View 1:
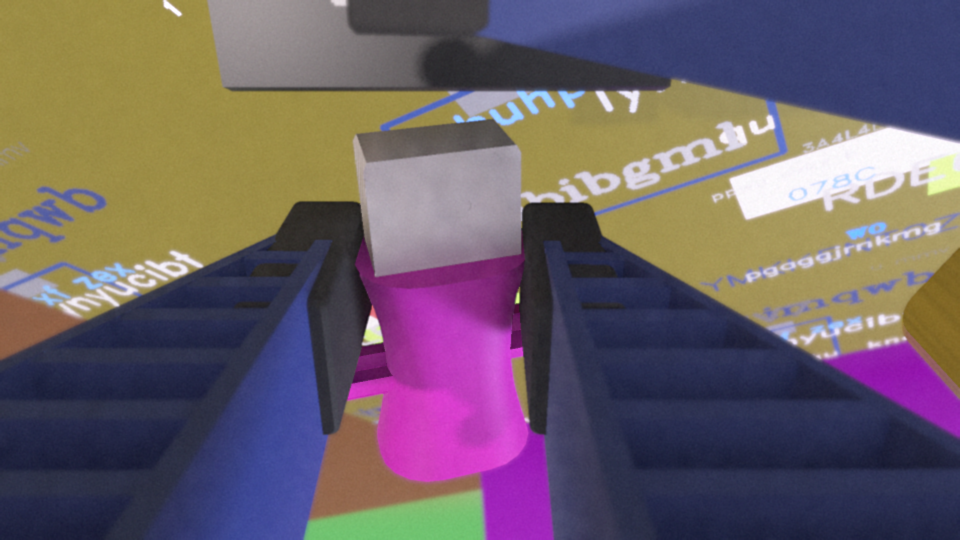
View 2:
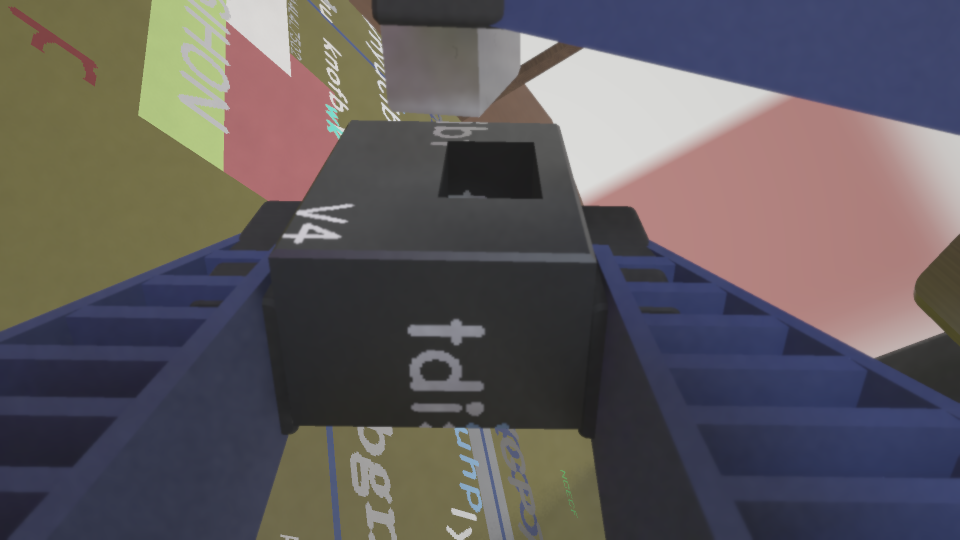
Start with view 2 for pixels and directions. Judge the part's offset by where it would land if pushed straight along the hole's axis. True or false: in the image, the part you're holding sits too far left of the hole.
True
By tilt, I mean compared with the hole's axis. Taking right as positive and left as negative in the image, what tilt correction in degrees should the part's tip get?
-2°
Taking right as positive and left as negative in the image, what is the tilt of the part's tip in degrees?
2°
